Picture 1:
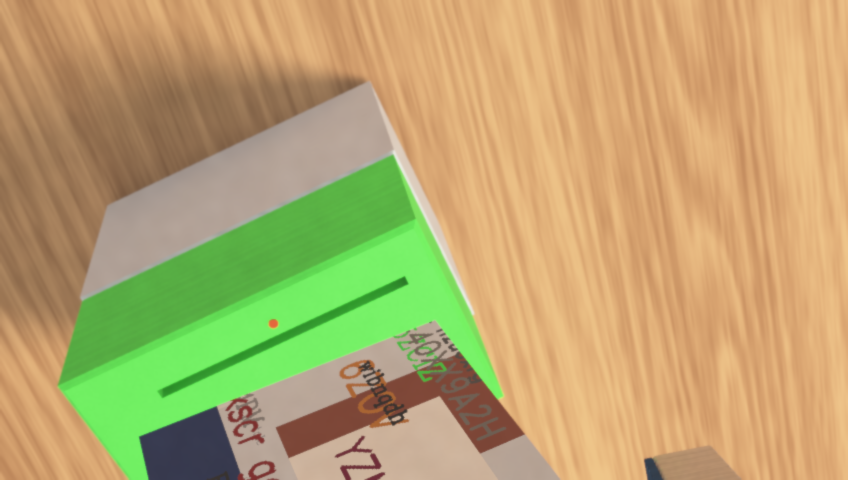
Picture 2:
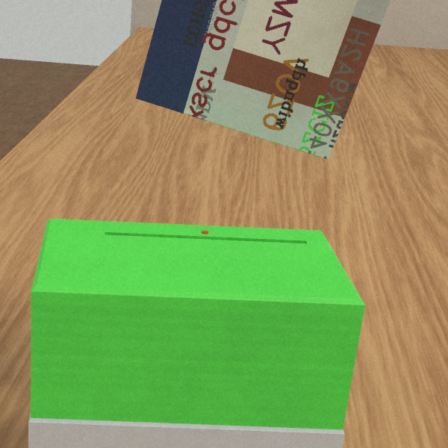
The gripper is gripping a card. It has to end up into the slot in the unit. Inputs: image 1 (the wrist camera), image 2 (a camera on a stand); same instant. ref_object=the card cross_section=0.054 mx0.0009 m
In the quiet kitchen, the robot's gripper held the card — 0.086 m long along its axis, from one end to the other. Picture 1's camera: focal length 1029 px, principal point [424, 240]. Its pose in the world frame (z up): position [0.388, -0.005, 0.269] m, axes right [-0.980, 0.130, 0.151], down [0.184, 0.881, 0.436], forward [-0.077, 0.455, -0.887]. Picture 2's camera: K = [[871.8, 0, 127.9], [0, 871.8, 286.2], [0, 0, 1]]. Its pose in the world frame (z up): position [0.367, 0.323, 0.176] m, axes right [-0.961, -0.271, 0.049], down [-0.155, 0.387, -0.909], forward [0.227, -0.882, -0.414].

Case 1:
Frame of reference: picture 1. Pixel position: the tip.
[292, 377]
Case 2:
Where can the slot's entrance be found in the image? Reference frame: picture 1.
[282, 337]
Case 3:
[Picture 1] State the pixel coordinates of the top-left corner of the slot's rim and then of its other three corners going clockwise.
[157, 390], [403, 276], [407, 284], [163, 397]
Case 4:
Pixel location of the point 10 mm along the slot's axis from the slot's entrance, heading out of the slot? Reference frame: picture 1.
[283, 364]
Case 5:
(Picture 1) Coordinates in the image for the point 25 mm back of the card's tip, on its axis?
[334, 462]
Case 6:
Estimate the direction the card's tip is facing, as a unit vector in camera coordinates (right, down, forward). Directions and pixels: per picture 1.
[-0.36, -0.41, 0.84]
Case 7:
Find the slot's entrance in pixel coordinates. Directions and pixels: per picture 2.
[206, 237]
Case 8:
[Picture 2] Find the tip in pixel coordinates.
[231, 128]
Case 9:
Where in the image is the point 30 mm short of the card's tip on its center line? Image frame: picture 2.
[267, 17]
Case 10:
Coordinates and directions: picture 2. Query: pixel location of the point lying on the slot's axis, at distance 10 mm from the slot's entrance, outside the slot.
[209, 203]
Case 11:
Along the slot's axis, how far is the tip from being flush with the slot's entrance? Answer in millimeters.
29 mm
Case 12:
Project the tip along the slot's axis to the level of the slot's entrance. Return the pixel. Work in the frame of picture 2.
[221, 228]
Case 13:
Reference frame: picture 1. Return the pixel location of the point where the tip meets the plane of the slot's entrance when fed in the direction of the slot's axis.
[286, 297]
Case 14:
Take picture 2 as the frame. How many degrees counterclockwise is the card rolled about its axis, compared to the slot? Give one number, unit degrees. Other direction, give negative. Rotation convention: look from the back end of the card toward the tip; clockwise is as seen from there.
-11.8
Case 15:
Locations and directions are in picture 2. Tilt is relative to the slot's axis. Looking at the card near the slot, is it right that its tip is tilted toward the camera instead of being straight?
No
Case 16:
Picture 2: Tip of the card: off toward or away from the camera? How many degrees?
Away, 3.2°
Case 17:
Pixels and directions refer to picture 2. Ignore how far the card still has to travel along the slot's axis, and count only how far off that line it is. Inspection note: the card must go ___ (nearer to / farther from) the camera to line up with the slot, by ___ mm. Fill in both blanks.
Nearer to, 8 mm
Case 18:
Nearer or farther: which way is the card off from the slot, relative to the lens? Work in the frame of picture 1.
Nearer
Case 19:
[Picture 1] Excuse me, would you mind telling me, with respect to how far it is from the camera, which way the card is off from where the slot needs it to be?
Too near the camera
